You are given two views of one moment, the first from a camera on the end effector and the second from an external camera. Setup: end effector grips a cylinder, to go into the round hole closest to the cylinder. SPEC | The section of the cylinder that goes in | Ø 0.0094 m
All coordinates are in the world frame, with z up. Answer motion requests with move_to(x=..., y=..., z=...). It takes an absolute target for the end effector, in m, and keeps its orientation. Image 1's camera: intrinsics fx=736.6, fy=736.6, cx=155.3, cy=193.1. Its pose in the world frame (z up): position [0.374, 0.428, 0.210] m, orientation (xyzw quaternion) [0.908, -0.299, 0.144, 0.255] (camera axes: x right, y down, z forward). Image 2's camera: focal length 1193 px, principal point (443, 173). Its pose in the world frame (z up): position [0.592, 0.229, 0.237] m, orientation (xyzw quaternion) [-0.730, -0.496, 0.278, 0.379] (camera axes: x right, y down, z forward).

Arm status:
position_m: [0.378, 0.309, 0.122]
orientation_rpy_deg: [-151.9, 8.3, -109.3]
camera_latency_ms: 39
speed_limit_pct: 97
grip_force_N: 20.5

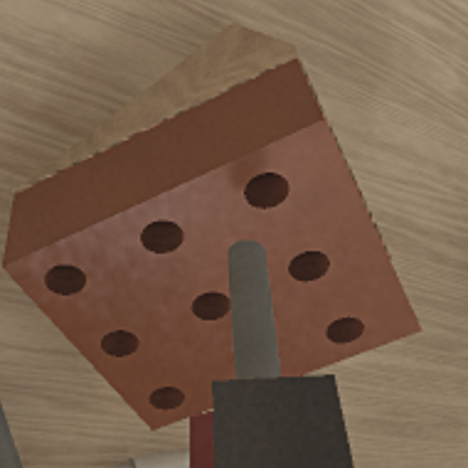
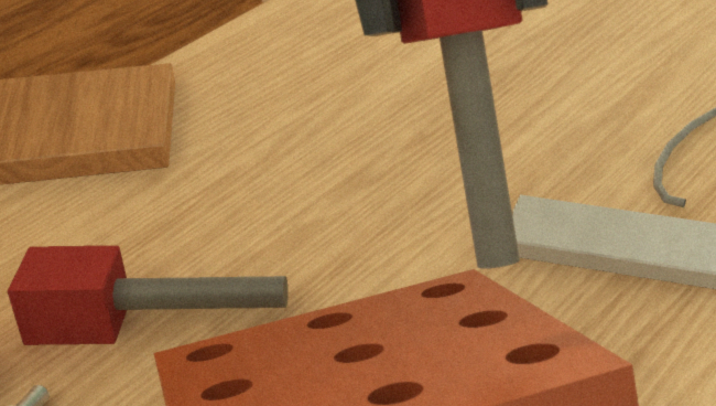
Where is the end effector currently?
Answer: [0.378, 0.309, 0.122]
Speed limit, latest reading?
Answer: 97%
